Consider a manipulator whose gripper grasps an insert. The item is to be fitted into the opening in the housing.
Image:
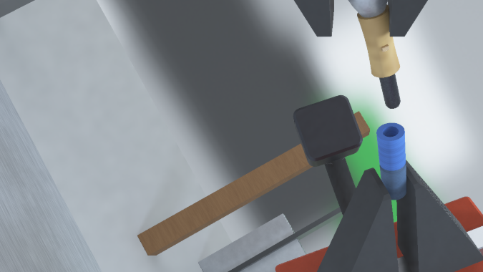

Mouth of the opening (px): (390, 131)
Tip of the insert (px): (393, 105)
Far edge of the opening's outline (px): (390, 126)
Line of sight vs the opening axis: 50.6°
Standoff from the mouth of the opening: 11.4 mm
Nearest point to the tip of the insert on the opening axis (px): (388, 98)
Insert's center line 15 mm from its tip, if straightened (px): (390, 53)
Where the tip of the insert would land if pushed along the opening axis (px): (395, 137)
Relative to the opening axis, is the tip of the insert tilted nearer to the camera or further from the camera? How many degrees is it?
Nearer, 0.4°
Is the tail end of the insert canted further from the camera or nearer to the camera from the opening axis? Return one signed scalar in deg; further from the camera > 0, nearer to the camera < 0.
0.4
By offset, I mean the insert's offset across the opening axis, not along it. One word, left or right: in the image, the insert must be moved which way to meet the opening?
left
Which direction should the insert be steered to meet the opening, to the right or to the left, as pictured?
It should be steered to the left.
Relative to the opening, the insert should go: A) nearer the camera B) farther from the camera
B
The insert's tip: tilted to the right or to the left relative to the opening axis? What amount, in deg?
Right, 7.7°
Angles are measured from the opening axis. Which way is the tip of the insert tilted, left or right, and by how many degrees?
Right, 7.7 degrees
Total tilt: 7.7°
